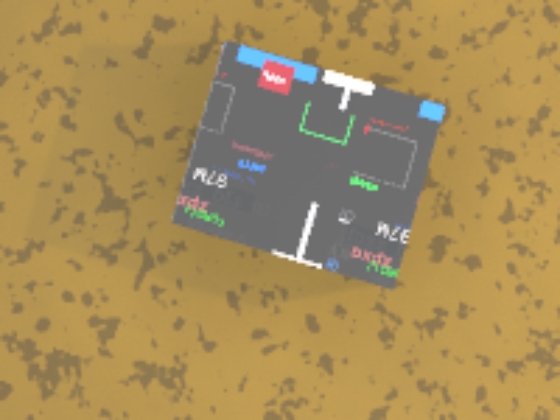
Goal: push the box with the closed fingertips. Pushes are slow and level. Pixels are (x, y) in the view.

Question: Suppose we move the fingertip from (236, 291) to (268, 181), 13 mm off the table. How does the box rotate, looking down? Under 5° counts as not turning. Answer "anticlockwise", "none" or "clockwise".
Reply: clockwise

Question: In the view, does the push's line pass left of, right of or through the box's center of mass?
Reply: Left of it

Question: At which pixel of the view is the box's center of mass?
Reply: (306, 163)

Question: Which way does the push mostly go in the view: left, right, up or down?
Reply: up
